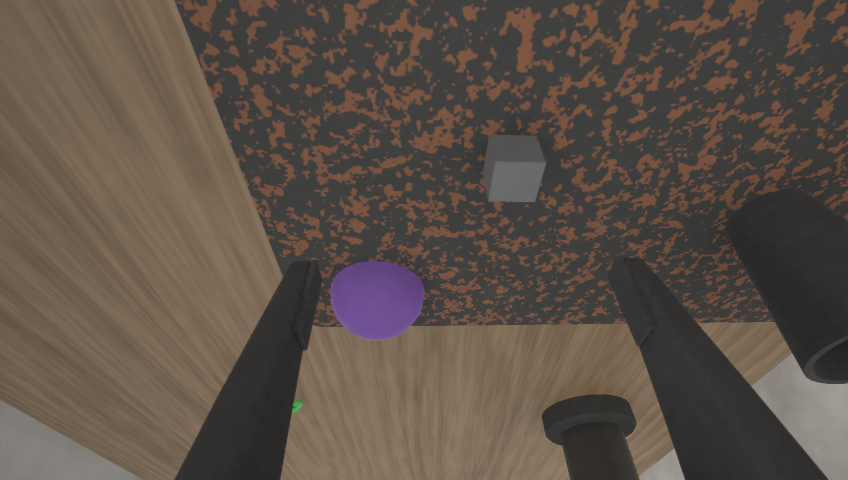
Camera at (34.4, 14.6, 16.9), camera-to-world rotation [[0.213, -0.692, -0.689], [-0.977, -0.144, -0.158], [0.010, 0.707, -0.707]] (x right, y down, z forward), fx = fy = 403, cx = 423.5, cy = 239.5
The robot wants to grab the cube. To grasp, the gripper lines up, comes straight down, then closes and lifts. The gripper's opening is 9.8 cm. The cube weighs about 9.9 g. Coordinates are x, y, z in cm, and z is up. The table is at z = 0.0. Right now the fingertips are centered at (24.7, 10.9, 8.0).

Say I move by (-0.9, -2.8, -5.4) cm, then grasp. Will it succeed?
No.

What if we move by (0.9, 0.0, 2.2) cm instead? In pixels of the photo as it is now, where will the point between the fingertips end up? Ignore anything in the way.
(481, 306)

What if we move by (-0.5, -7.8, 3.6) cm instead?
(711, 399)

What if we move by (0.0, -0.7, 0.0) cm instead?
(484, 270)

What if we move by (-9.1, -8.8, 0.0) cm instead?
(577, 400)

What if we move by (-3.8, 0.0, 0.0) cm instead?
(438, 329)

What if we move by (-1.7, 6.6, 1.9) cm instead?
(248, 322)

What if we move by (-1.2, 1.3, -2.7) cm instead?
(421, 230)

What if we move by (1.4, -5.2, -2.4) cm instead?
(602, 213)
